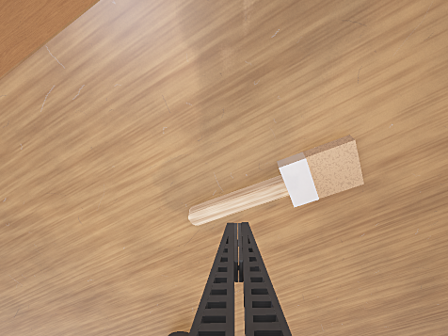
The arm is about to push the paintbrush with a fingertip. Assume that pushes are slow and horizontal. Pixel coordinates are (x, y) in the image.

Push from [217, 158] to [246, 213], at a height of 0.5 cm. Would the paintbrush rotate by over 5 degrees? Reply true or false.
true
